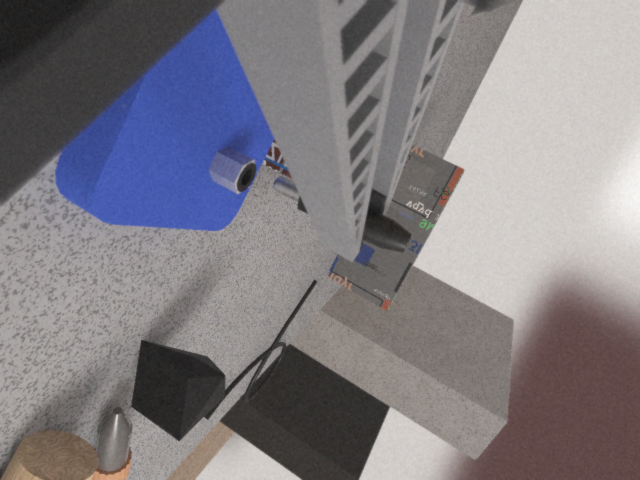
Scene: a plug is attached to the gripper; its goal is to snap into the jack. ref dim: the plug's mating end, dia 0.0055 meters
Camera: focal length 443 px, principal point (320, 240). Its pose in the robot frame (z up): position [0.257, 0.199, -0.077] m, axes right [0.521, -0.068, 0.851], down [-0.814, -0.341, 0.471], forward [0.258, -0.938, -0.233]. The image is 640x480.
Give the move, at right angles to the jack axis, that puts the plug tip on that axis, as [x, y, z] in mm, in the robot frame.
[-3.4, 0.1, 0.0]
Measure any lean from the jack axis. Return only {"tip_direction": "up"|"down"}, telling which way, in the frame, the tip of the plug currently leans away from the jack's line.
{"tip_direction": "down"}
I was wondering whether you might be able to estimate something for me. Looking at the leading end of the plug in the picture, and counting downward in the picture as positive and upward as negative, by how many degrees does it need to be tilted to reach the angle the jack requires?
-3°
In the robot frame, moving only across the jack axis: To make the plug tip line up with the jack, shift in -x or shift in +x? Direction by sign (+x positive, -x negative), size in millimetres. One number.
-3
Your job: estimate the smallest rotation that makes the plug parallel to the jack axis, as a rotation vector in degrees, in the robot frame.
[-1, -3, 0]
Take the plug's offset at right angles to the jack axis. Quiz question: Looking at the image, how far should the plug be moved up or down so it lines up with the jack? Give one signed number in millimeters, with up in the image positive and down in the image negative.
-3 mm
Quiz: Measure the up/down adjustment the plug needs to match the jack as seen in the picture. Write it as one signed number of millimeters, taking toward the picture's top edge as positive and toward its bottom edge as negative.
-3 mm
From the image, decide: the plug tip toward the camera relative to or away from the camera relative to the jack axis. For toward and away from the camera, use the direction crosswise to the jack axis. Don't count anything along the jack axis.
away
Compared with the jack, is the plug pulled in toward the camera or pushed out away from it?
Pushed out
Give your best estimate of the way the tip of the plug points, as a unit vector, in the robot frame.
[-0.06, 0.01, -1.00]
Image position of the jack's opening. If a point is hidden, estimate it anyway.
(246, 177)
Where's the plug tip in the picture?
(276, 182)
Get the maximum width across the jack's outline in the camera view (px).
18 px
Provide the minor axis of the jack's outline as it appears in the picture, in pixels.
8 px
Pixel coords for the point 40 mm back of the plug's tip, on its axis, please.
(384, 232)
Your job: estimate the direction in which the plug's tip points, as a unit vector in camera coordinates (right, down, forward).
[-0.88, -0.42, 0.21]
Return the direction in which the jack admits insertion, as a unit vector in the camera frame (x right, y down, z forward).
[-0.85, -0.47, 0.23]
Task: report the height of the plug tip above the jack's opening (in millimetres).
10 mm
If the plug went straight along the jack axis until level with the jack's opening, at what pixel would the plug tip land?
(252, 170)
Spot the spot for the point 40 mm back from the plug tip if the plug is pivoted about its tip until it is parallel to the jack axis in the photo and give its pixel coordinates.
(381, 238)
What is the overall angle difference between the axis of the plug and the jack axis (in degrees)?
4 deg
